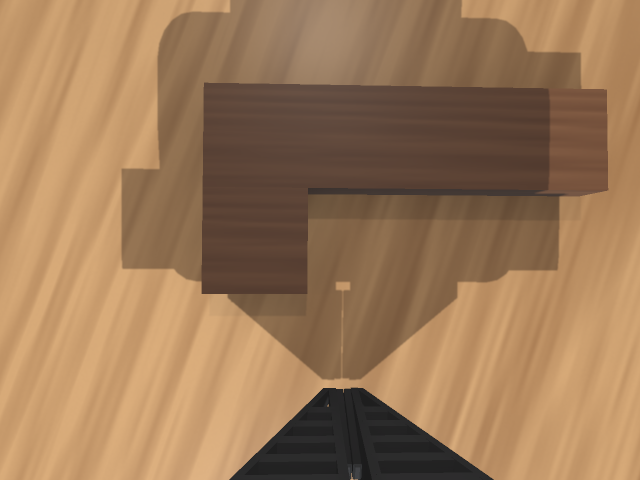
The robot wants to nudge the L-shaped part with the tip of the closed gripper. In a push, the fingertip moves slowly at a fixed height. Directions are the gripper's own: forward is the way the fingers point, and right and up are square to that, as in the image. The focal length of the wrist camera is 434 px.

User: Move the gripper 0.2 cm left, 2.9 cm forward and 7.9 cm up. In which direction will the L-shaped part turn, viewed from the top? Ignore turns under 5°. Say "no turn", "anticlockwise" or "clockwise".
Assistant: clockwise

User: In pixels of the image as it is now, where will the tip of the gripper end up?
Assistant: [336, 80]

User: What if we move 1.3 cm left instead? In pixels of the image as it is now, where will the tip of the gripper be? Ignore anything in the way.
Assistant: [292, 394]

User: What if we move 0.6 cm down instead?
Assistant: [342, 412]

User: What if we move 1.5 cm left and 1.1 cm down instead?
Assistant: [285, 427]
